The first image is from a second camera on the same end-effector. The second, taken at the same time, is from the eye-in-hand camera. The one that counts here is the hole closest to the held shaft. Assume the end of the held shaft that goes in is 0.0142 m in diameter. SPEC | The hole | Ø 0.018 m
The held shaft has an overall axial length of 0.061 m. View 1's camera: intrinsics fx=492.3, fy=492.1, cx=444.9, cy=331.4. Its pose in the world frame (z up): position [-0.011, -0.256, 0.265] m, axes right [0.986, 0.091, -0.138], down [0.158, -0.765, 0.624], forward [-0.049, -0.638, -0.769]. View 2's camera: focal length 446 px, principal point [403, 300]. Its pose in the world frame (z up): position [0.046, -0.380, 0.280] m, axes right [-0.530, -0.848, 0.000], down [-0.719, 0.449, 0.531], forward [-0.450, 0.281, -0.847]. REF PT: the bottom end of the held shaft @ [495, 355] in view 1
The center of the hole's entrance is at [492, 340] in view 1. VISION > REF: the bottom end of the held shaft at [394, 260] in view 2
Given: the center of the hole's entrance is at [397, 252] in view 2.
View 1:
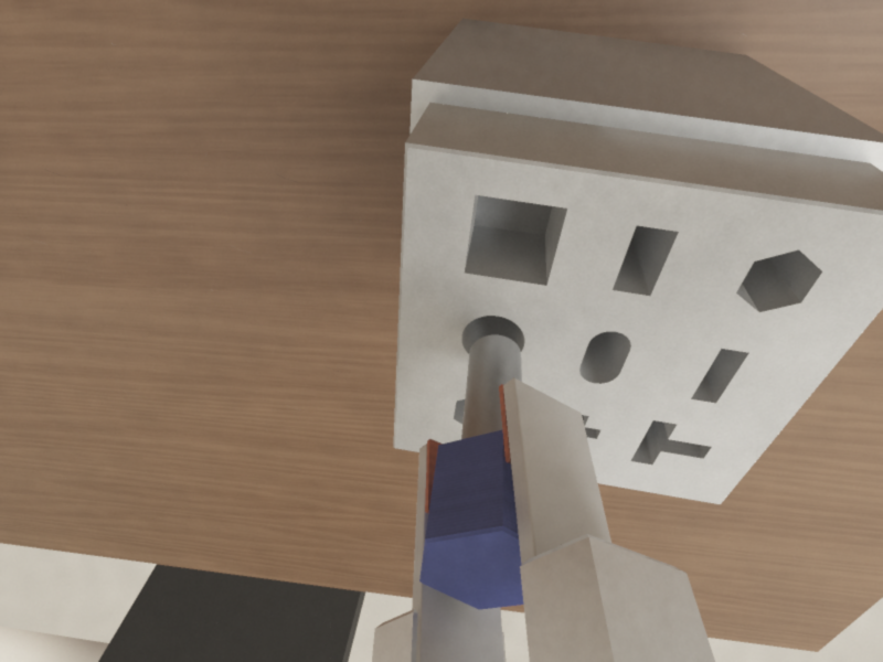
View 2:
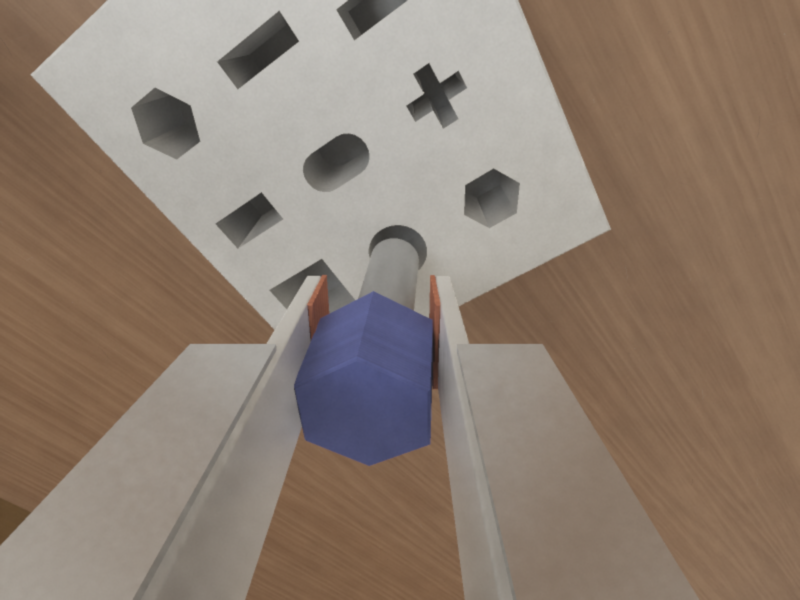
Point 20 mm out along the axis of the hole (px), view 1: [487, 390]
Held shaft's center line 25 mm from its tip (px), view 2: [385, 306]
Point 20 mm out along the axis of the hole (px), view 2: [397, 285]
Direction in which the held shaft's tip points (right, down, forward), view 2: [0.07, -0.53, 0.84]
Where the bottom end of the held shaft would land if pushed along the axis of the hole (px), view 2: [395, 250]
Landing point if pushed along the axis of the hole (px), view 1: [496, 340]
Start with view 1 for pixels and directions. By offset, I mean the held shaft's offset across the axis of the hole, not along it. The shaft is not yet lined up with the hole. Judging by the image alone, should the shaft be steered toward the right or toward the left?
Toward the left
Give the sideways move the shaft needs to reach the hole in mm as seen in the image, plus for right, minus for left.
-1.0 mm
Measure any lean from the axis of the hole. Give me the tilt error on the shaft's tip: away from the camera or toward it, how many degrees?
Away from the camera, 3.6°
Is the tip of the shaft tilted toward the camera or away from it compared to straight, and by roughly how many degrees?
Away from the camera, 3.6°
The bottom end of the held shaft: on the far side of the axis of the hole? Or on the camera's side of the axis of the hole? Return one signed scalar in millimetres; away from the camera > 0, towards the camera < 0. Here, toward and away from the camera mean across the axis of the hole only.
-0.3
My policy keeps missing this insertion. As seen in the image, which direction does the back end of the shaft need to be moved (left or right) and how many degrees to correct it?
Left, 2.3 degrees
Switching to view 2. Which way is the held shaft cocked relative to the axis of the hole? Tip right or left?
Right
